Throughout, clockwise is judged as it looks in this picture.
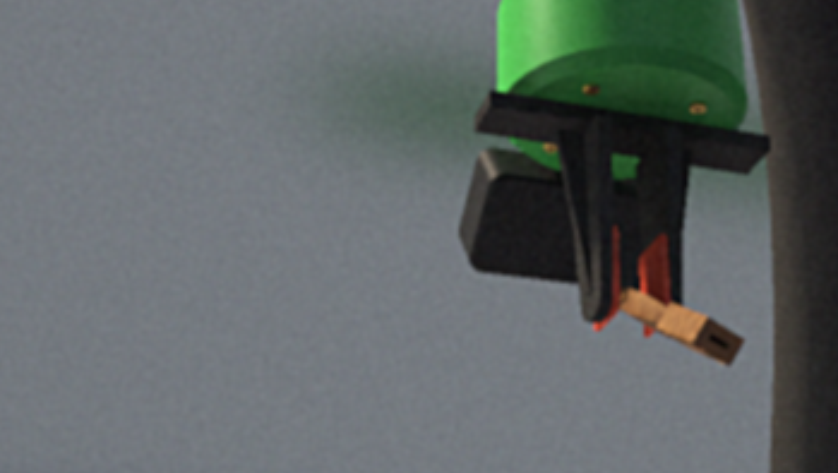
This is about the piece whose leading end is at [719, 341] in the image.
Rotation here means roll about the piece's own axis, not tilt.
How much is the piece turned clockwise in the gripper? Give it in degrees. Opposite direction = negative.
23

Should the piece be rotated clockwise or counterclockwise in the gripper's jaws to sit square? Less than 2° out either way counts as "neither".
Counterclockwise
